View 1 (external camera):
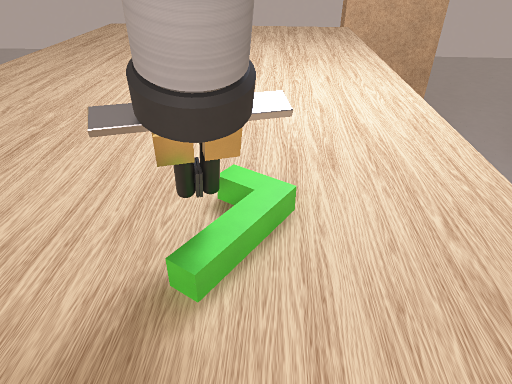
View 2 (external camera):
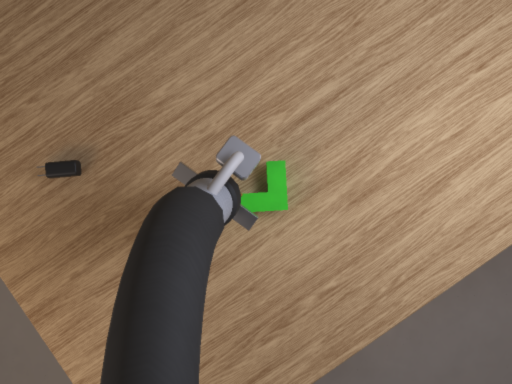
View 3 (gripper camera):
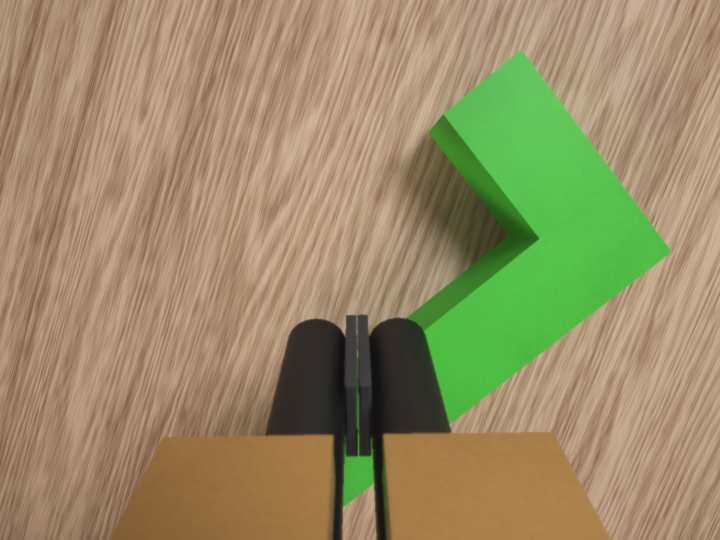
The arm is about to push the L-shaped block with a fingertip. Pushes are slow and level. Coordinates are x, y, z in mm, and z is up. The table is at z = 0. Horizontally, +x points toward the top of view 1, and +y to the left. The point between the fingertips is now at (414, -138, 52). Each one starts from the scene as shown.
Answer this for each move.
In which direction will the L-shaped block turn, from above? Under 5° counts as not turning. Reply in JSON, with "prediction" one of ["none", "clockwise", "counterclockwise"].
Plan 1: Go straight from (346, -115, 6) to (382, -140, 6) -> {"prediction": "none"}
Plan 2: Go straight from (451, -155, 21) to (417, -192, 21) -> {"prediction": "clockwise"}
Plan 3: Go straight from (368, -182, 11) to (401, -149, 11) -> {"prediction": "clockwise"}
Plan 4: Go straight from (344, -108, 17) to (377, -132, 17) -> {"prediction": "none"}
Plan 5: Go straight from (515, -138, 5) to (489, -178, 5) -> {"prediction": "clockwise"}
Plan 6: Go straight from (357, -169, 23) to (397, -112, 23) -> {"prediction": "clockwise"}
